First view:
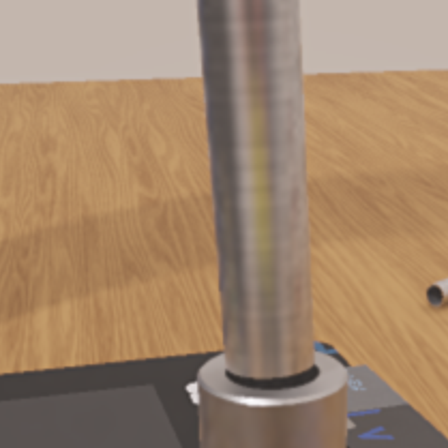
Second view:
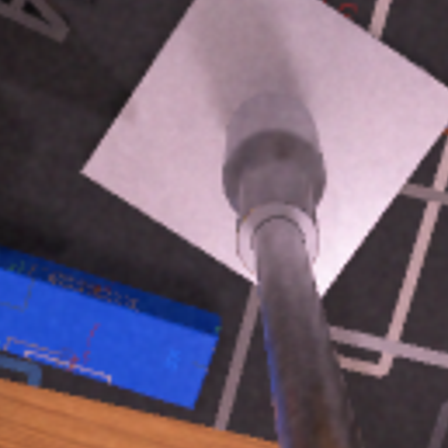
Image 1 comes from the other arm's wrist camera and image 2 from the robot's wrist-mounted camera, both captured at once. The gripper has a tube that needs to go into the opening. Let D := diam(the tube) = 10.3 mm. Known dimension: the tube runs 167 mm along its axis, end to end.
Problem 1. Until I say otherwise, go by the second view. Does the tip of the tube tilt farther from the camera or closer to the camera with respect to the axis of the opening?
Farther
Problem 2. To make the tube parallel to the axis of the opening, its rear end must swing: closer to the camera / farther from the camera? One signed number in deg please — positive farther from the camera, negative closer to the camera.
2
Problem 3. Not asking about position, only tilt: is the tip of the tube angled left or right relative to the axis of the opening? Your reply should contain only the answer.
Left
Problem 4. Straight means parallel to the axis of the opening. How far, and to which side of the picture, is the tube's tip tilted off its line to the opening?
2° to the left
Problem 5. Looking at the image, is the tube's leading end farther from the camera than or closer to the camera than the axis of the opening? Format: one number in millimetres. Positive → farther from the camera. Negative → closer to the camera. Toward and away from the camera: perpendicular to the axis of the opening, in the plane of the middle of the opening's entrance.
-0.3
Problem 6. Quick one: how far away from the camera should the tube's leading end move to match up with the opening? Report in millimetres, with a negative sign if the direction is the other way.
0.3
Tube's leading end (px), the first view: (270, 361)
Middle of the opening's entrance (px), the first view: (272, 371)
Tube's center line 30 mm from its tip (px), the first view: (253, 86)
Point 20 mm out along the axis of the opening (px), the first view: (270, 197)
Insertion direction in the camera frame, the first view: [0.01, 0.90, 0.44]
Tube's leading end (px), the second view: (278, 242)
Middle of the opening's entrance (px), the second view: (278, 242)
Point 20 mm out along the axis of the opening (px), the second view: (280, 275)
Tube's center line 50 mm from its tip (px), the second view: (296, 331)
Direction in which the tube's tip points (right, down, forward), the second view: [-0.04, -0.21, 0.98]
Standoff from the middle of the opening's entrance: 1.3 mm
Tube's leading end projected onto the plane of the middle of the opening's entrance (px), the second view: (278, 240)
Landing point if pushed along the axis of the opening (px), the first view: (270, 372)
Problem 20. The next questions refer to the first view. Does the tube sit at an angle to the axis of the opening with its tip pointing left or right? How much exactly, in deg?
Right, 3°
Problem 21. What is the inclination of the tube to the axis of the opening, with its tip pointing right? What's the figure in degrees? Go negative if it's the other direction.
3
